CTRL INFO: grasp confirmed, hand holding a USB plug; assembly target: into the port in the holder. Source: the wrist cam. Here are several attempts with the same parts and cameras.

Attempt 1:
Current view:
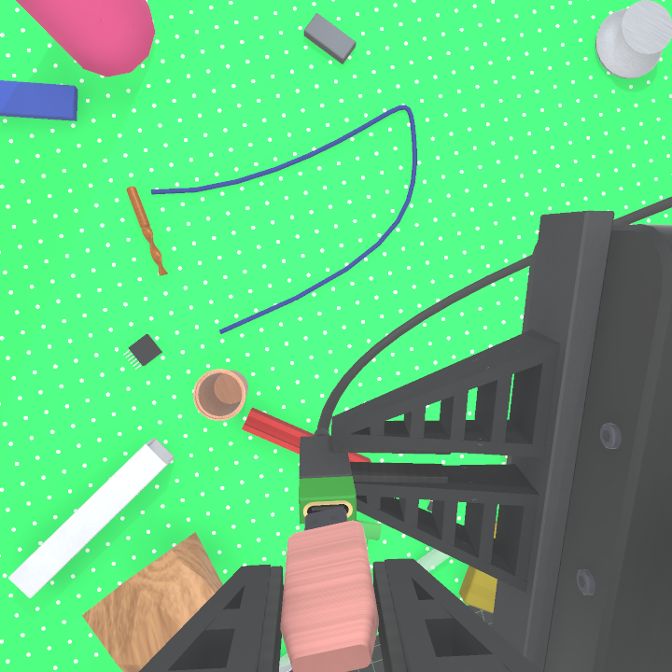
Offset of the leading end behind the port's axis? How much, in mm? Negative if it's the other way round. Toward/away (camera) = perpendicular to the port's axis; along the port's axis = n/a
-1.4
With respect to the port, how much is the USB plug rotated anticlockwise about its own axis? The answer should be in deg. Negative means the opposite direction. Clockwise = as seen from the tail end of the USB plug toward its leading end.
+11
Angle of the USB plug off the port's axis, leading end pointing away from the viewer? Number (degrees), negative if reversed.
0
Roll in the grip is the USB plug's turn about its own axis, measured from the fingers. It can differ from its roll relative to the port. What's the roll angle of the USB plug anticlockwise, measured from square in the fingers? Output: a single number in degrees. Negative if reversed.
+11
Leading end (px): (325, 515)

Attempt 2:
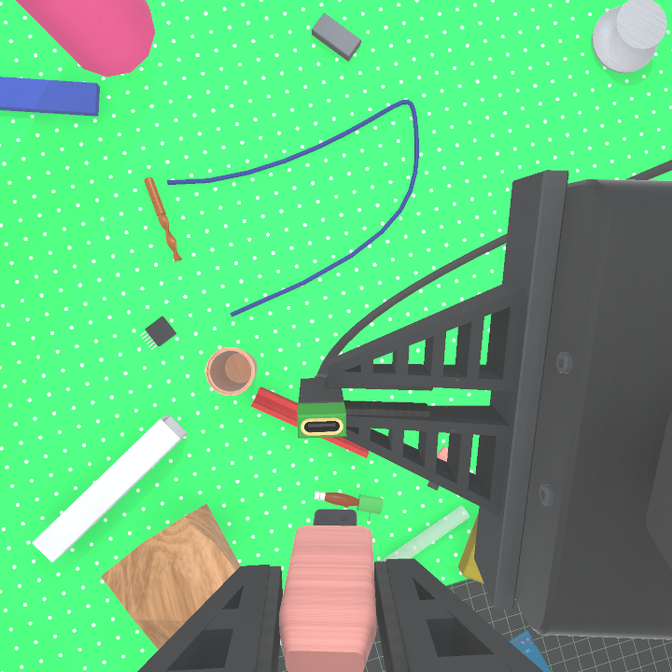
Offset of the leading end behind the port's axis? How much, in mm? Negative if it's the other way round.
+8.8
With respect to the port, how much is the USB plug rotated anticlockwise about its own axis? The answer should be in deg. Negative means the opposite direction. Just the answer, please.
0
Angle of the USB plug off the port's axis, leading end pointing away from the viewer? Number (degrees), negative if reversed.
0
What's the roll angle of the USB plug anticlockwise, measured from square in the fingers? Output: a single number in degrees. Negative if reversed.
0
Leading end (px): (335, 514)

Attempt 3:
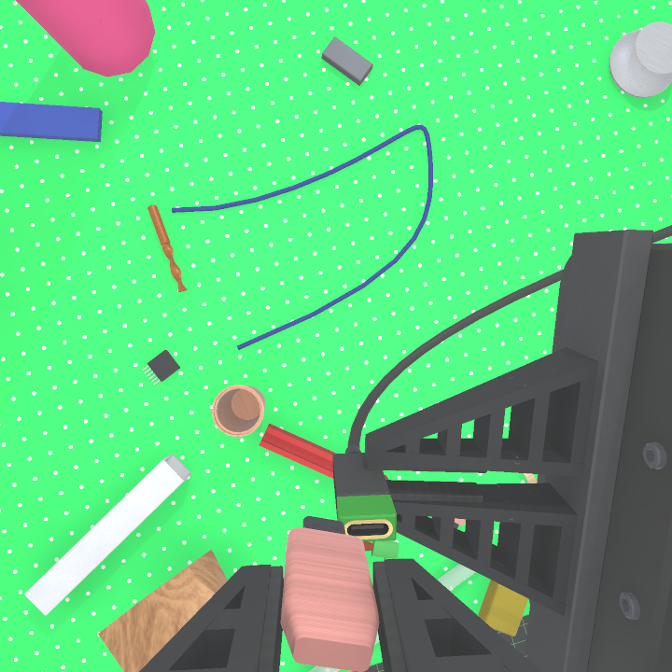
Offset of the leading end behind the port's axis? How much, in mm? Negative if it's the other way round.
-3.9
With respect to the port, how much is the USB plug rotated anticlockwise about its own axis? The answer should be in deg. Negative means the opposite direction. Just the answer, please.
-13
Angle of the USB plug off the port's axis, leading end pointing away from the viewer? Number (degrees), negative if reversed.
+4
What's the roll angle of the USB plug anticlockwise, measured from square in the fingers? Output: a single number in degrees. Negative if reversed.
-13
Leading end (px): (323, 523)

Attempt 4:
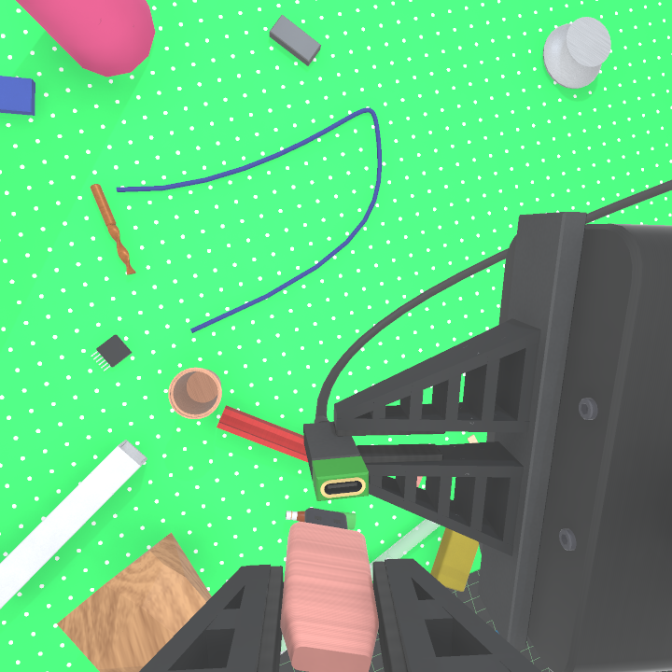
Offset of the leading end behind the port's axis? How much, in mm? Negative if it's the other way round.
-2.4
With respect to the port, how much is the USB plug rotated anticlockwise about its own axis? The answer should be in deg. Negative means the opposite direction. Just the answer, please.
-13
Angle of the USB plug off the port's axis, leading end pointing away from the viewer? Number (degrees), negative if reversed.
+2
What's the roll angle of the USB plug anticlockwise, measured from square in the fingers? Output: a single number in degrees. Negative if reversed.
-13
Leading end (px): (325, 515)

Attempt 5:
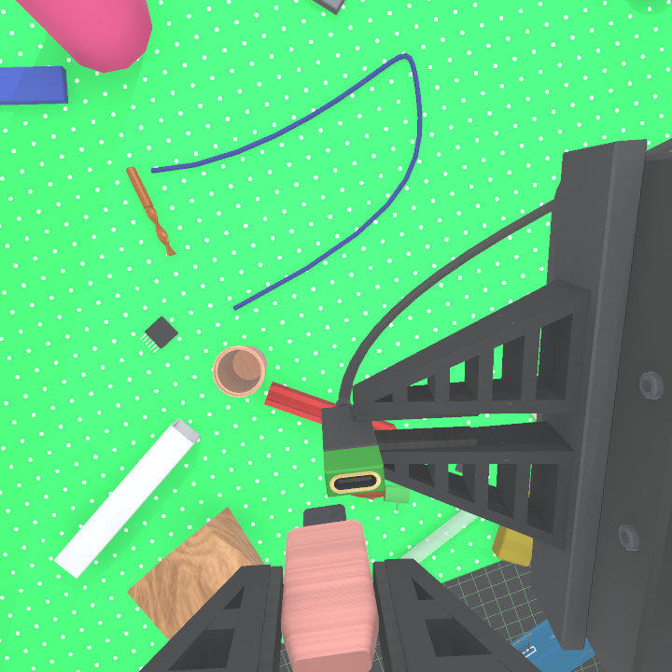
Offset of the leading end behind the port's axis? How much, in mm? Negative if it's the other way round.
+4.3
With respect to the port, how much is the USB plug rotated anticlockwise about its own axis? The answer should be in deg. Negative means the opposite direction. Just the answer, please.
+2
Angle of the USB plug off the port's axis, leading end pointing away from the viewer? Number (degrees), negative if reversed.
+1
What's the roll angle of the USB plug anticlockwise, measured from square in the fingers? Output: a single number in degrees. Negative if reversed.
+6
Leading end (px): (324, 510)

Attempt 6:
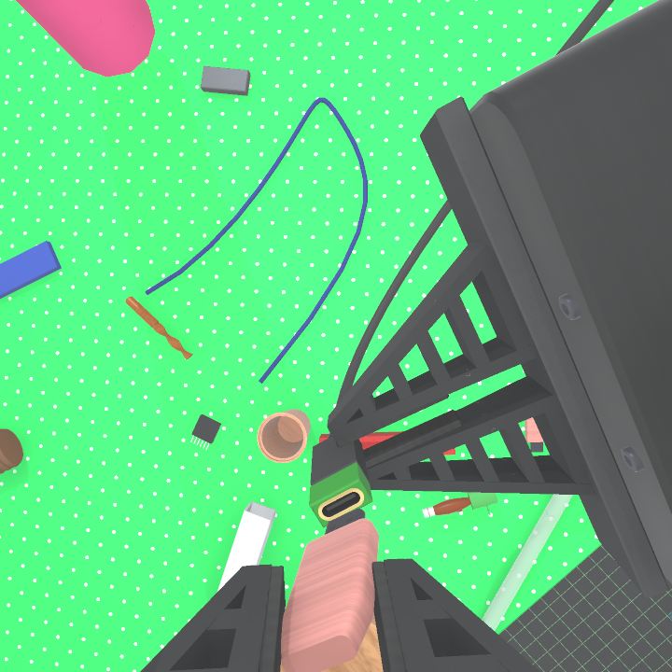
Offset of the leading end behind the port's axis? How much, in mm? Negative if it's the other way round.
+1.0
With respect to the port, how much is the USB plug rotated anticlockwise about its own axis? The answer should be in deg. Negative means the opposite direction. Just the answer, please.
0
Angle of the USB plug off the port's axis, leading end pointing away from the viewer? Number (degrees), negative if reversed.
+1
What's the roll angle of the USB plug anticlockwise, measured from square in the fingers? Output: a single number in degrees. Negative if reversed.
+29
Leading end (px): (346, 519)

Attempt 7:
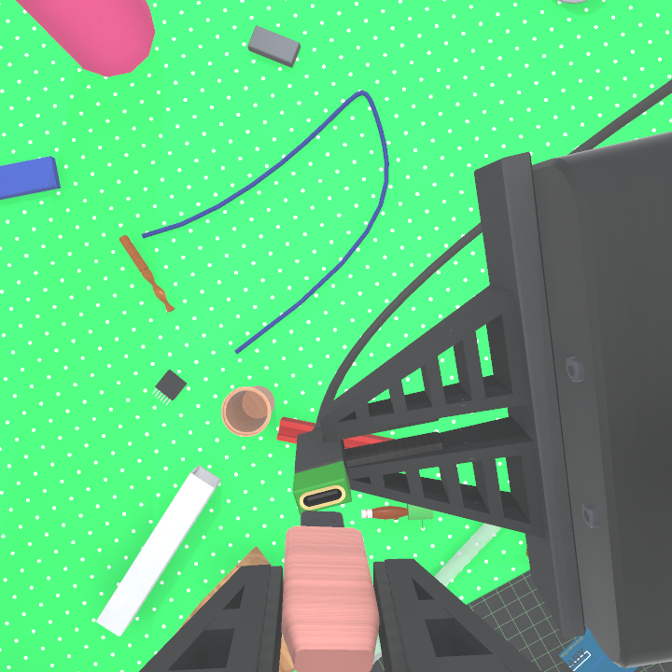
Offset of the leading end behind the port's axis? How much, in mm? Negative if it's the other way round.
-1.3
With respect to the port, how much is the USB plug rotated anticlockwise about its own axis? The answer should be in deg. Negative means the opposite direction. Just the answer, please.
-20
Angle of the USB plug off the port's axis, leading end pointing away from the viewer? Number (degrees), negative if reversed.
+1
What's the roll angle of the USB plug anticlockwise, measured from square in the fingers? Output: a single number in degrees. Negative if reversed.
-6
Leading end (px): (321, 516)

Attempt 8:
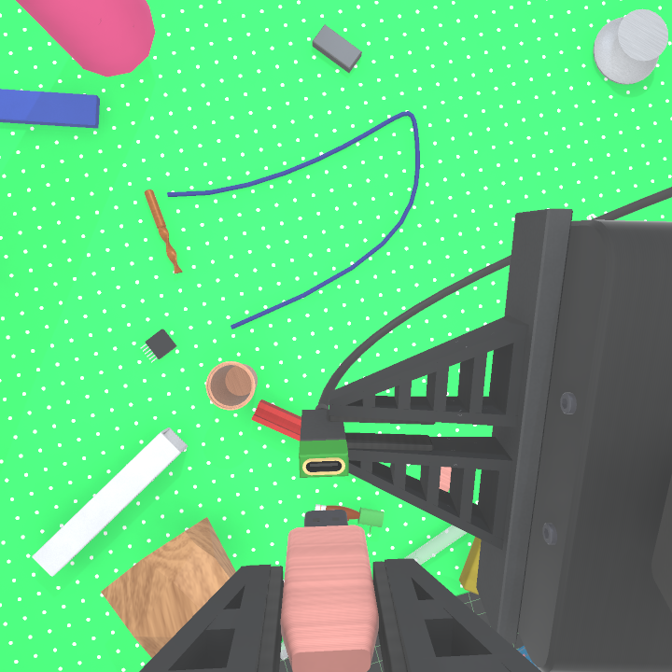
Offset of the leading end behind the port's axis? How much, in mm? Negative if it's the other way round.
0.0
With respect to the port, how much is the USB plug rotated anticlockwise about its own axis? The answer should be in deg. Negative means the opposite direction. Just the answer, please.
0
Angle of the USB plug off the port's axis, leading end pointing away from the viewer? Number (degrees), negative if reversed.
0
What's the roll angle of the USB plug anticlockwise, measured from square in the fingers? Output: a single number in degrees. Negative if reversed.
0
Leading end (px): (325, 515)
